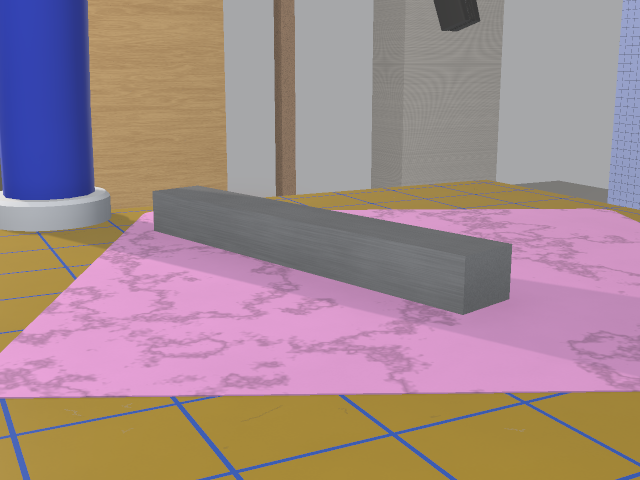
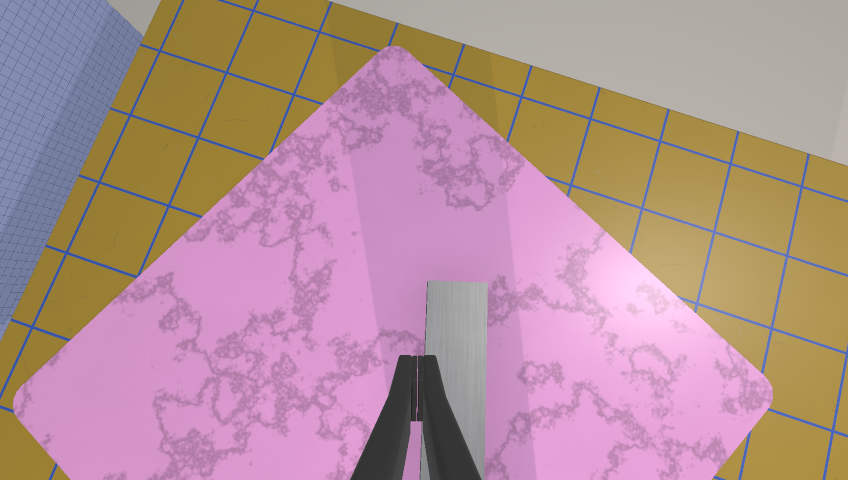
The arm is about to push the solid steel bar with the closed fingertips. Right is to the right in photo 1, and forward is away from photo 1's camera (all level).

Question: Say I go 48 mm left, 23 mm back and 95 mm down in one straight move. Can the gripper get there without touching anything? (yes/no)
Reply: yes
